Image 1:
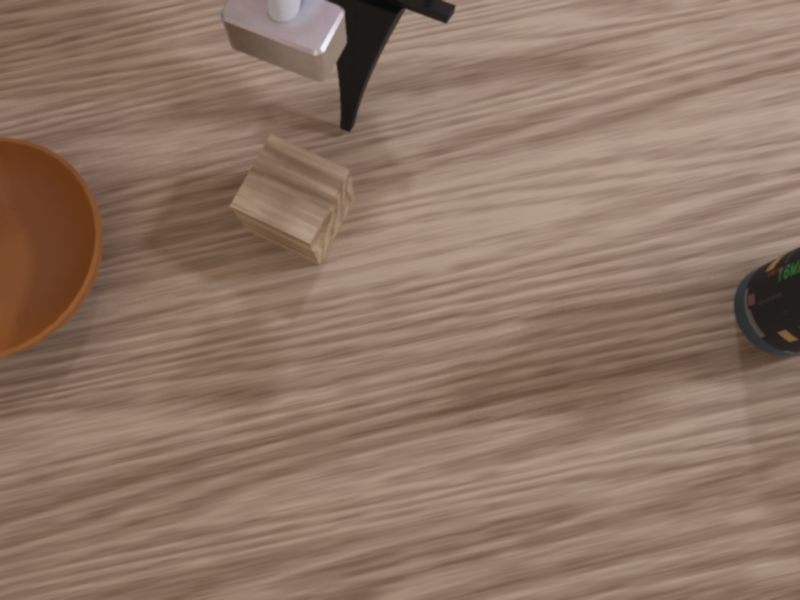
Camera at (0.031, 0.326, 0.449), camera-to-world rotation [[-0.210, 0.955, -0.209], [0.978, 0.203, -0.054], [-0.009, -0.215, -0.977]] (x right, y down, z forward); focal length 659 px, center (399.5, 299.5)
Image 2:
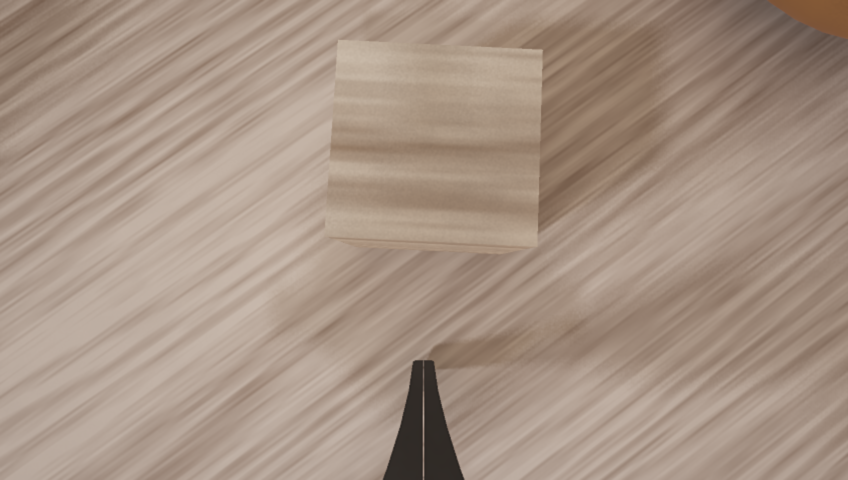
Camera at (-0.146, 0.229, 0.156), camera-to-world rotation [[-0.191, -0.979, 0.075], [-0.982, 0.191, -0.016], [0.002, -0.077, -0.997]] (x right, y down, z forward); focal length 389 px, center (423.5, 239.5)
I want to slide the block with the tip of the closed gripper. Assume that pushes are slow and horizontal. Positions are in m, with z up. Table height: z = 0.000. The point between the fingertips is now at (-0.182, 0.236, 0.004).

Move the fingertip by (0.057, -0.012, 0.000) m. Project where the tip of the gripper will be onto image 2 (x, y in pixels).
(426, 216)

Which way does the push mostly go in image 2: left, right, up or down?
up

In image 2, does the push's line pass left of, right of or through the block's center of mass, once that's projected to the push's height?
Through it

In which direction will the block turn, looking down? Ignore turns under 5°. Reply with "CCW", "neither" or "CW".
neither

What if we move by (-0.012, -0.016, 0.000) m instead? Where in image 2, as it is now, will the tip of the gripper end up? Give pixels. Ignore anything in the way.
(471, 391)

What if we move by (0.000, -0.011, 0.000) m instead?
(451, 361)
